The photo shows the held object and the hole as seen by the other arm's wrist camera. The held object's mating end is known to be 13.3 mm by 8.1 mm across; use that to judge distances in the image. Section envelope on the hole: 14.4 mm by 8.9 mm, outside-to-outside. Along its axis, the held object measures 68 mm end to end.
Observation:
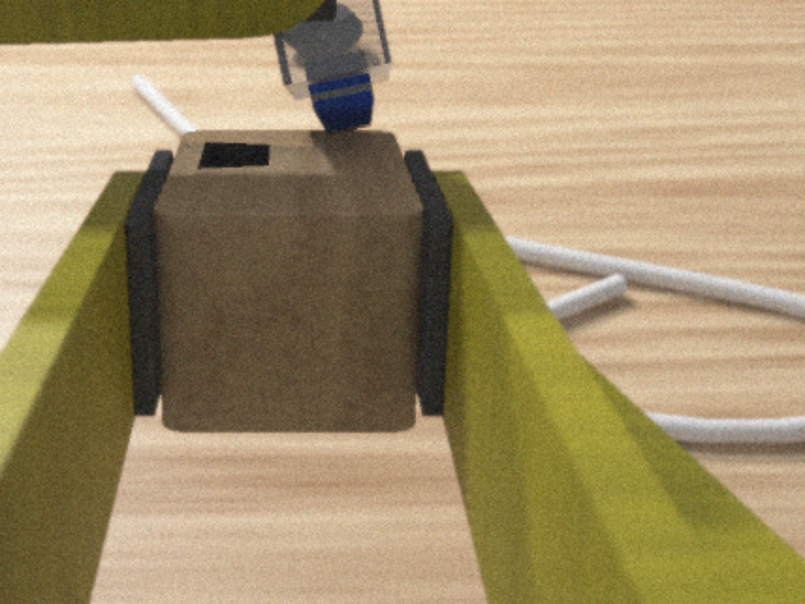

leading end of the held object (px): (349, 129)
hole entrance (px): (235, 154)
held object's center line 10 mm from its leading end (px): (334, 56)
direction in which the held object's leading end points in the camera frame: [0.20, 0.98, 0.02]
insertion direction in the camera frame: [0.00, 0.95, 0.31]
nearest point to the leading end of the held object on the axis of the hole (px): (235, 138)
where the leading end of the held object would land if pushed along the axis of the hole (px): (349, 145)
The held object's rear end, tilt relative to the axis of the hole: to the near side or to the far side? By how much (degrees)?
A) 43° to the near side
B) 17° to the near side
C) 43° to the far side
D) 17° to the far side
D
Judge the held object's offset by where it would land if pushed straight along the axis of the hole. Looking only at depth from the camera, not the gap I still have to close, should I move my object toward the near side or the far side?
Toward the near side.
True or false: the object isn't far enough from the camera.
False
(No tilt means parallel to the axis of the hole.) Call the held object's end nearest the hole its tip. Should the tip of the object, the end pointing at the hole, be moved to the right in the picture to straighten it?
No
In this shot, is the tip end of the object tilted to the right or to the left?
It's tilted to the right.
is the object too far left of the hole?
no
